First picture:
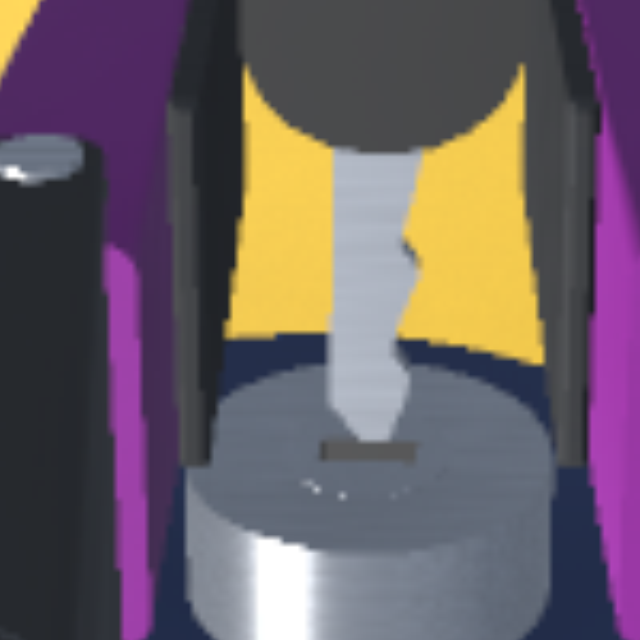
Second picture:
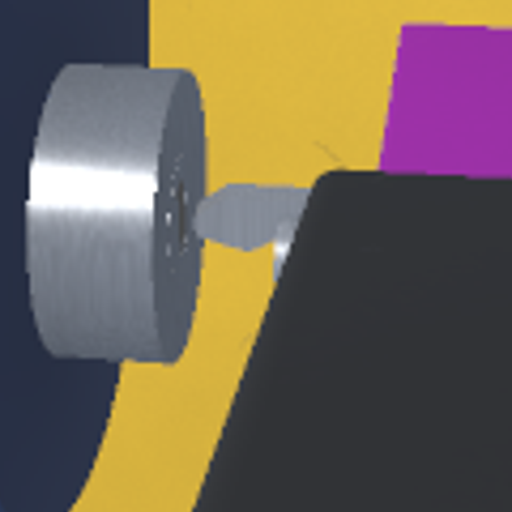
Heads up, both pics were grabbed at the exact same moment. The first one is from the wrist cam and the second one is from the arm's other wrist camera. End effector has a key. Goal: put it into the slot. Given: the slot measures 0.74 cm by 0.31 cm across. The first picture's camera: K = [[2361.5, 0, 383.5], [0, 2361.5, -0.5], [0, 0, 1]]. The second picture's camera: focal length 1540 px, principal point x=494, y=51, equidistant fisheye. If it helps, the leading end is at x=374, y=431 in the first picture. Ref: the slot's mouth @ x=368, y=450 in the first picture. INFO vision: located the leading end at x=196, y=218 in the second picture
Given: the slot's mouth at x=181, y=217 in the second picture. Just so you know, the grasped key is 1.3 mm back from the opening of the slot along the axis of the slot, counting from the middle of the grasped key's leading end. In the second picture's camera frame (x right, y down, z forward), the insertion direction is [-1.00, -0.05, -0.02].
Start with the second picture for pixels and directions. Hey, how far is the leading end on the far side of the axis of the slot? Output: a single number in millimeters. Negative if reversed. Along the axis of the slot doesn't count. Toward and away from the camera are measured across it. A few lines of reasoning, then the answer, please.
The second picture: leading end at x=196, y=218, slot at x=181, y=217
The first picture: leading end at x=374, y=431, slot at x=368, y=450
Let g be the gap along the axis, d the offset away from the second picture's camera, and s the offset downward in the second picture
s ≈ 0.1 mm
In the second picture it looks 1.4 mm out along the axis: 0.98 g + 0.18 d = 1.4
In the first picture it looks 0.4 mm across the axis (right is positive): 0.56 d + 0.83 s = 0.4
Solving: g = 1.3 mm, d = 0.6 mm
Answer: 0.6

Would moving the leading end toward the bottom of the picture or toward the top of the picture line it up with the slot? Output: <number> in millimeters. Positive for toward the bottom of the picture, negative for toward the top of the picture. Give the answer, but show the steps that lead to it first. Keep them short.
Leading end at x=196, y=218, slot at x=181, y=217
Gap along the axis ≈ 1.3 mm
Pushed straight in, it lands at x=183, y=217
Its miss has a component of 0.8 px toward the bottom of the picture
Scale that way ≈ 10.54 px/mm
Offset = 0.8 / 10.54 = 0.1 mm
Answer: -0.1

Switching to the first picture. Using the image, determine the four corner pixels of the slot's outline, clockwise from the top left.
x=321, y=438, x=418, y=441, x=416, y=463, x=318, y=460

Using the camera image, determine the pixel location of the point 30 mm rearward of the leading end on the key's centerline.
x=382, y=61

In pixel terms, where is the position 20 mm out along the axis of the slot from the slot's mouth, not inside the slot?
x=368, y=212

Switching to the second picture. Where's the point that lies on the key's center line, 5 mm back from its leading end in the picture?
x=249, y=221

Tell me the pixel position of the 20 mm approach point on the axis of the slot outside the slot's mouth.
x=392, y=228

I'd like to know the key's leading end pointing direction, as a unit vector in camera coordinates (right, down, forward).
[-1.00, -0.05, -0.06]

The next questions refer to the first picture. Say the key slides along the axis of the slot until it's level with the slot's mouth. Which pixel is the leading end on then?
x=374, y=447

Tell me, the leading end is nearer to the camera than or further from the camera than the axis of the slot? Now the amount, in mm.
Further, 0.5 mm
